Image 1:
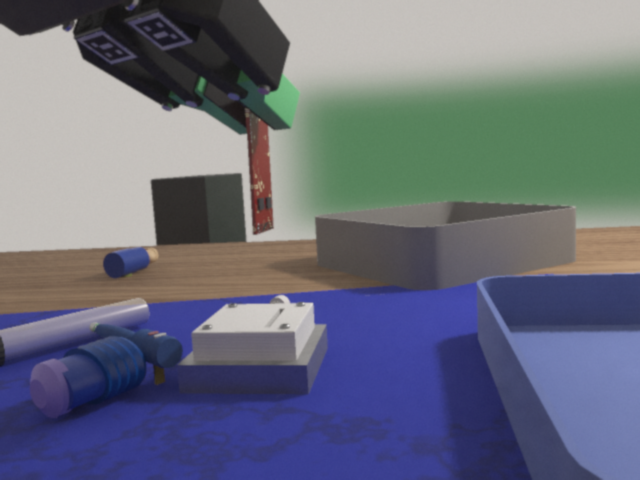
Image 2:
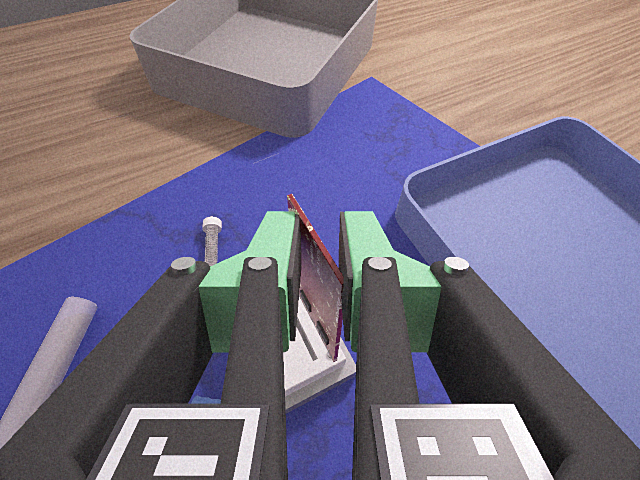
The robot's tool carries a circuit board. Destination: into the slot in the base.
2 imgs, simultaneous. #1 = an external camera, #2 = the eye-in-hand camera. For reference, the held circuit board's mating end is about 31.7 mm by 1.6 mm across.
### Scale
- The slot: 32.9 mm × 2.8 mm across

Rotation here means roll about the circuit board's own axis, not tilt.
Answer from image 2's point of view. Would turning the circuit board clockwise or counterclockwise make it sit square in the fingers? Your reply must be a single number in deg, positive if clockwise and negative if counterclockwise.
27

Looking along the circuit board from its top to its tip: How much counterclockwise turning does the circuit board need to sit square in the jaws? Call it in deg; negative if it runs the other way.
-27

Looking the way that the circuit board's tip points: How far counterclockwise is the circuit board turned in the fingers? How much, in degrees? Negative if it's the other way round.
27
